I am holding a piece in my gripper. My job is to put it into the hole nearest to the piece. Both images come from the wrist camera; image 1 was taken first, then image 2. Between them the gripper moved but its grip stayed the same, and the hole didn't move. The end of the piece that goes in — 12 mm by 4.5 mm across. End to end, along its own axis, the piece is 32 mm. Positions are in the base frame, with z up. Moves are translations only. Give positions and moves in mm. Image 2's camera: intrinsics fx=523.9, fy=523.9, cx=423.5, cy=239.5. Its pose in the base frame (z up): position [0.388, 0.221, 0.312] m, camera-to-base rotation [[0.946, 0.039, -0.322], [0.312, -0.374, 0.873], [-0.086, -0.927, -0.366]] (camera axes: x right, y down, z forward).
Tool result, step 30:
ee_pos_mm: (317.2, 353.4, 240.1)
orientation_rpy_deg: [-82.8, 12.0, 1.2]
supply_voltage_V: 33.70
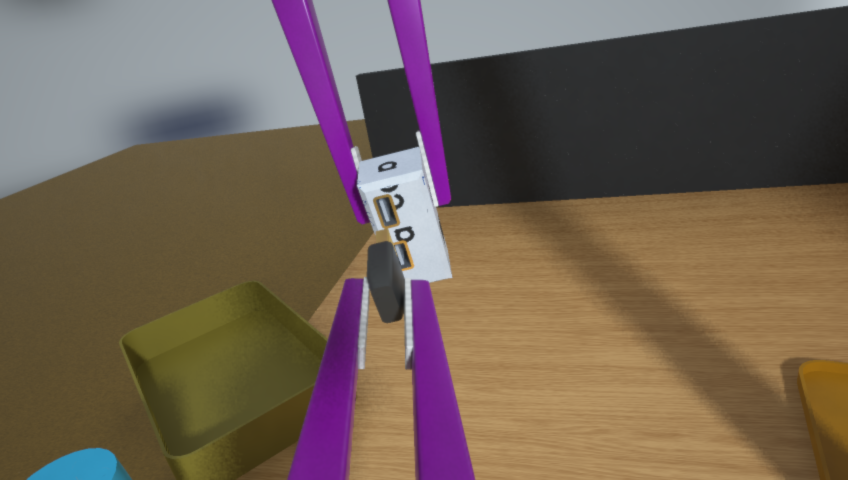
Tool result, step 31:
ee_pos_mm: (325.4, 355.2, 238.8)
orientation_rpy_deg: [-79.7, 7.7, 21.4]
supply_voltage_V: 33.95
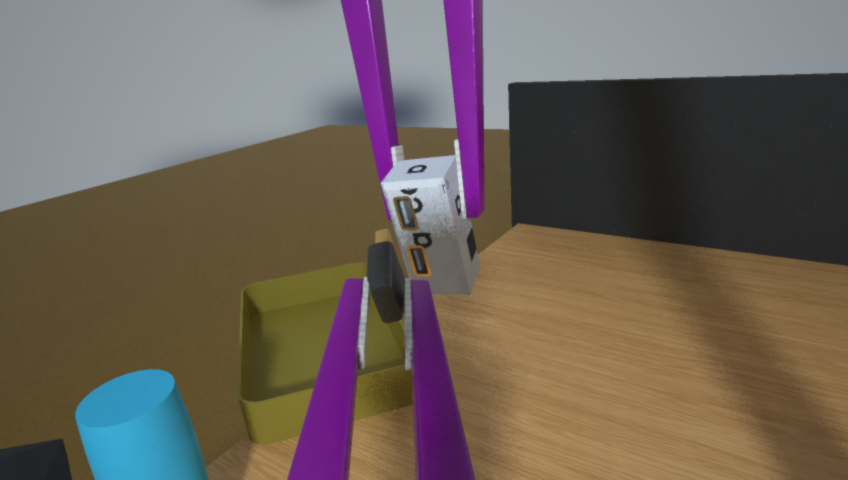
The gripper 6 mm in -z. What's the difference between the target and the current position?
(0.0, 0.0, -6.0)
